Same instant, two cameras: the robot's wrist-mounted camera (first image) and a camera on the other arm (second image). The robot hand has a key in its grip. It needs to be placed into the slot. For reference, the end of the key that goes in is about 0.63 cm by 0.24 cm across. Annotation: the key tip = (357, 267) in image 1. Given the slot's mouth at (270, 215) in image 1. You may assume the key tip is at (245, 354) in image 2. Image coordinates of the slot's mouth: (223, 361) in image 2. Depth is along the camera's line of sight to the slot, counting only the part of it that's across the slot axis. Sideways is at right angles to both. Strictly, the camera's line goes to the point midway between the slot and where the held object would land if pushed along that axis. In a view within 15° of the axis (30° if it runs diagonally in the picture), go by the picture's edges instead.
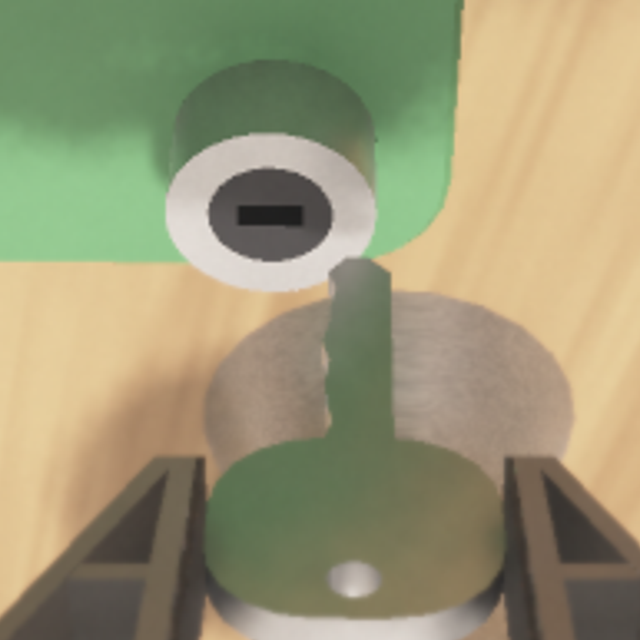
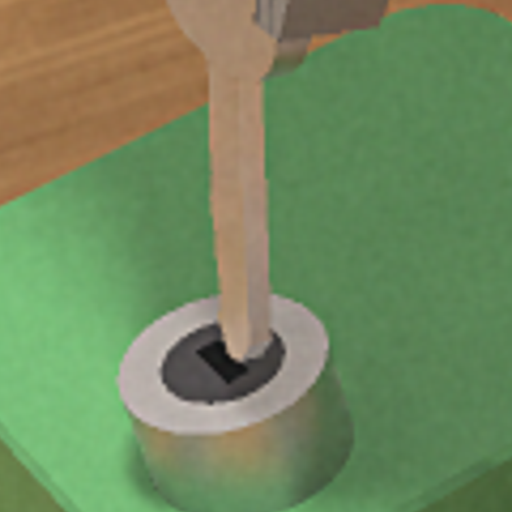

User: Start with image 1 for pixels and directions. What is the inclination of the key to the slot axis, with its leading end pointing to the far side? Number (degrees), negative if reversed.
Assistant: +14
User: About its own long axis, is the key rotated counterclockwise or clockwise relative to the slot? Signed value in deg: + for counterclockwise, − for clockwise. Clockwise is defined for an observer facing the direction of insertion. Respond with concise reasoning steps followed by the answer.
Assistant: Across its leading end, its midline runs from (347, 267) to (367, 267)
Matched to the slot, that would run from (347, 266) to (367, 267)
So it's rolled about 1° counterclockwise
Answer: +1
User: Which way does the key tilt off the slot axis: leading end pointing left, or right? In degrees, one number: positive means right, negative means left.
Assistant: +1
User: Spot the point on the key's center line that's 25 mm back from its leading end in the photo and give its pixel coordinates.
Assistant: (355, 413)
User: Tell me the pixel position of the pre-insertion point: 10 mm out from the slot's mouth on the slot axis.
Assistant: (266, 286)
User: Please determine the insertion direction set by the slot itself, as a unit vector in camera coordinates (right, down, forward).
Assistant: [0.00, -0.75, 0.66]
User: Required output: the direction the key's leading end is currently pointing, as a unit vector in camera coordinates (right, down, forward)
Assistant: [0.01, -0.57, 0.82]
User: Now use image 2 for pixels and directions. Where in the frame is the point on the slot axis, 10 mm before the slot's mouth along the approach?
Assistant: (196, 283)
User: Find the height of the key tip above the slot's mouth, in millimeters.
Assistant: 6.7
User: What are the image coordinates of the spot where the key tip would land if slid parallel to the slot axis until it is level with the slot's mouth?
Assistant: (262, 406)
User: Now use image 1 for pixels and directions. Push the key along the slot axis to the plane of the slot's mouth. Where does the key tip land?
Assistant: (357, 220)
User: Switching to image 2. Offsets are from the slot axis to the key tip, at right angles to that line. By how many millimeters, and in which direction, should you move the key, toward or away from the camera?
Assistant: 8.2 mm away from the camera
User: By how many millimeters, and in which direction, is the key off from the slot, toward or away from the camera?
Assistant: 8.2 mm toward the camera
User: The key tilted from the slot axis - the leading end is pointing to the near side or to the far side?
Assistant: near side
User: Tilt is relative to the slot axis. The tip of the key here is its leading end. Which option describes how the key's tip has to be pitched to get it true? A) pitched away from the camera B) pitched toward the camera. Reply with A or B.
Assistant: A
